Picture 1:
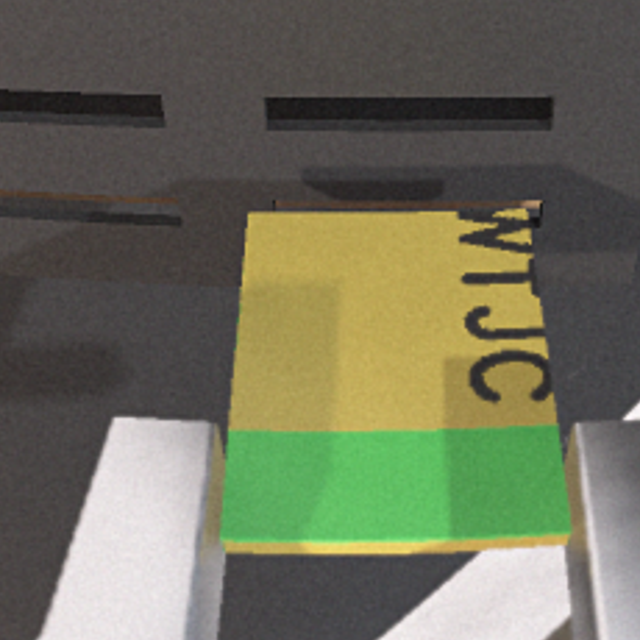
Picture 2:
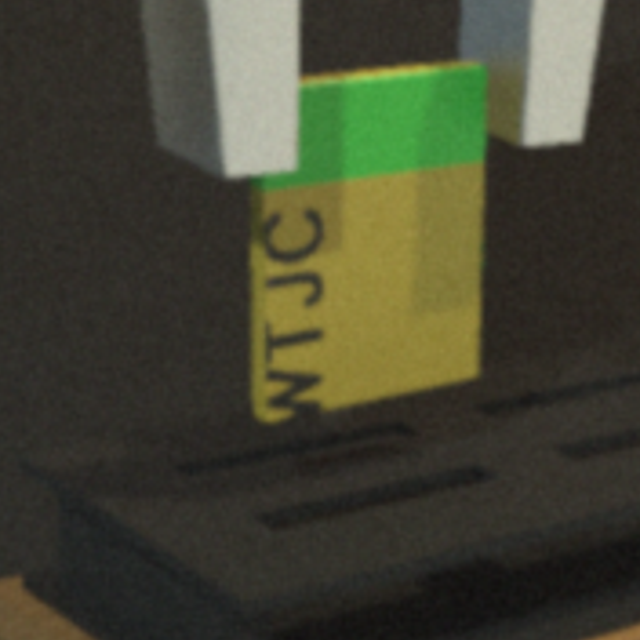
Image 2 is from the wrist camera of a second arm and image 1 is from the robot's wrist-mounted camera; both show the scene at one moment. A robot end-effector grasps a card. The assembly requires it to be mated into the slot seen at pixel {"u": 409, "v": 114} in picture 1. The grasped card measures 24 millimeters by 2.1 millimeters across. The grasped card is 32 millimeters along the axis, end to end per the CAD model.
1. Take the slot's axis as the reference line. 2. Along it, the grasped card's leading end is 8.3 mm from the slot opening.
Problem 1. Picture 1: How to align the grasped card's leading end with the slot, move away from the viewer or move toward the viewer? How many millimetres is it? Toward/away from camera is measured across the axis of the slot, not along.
Toward, 5 mm
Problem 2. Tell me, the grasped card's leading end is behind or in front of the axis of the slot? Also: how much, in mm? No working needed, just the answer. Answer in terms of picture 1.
Behind, 5 mm
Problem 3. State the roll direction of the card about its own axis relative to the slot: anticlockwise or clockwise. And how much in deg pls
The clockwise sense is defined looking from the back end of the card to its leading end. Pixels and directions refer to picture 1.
0 deg
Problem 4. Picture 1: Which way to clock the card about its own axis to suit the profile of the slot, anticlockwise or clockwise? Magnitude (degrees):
0 deg
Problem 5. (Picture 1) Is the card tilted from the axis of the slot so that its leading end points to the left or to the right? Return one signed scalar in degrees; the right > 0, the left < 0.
-1
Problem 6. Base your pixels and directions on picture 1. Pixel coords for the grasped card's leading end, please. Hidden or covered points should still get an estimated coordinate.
[387, 219]
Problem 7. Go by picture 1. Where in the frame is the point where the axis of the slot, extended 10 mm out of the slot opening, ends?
[410, 194]
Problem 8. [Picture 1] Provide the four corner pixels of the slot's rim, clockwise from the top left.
[263, 97], [555, 96], [551, 130], [266, 130]
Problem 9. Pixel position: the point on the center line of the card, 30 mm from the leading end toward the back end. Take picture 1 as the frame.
[395, 523]
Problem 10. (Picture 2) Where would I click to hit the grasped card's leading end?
[369, 396]
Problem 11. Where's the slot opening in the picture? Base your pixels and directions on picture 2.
[380, 495]
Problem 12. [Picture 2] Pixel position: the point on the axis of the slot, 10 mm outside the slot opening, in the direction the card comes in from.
[383, 400]
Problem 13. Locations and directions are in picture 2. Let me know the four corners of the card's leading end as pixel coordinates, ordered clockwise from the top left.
[253, 416], [464, 371], [477, 378], [266, 424]
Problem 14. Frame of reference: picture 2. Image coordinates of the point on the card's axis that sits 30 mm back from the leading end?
[372, 94]
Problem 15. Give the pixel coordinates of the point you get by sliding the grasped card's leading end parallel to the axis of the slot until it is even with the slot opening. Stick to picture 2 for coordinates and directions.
[367, 474]
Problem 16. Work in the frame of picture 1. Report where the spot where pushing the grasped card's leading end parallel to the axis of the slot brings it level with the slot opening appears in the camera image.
[387, 154]
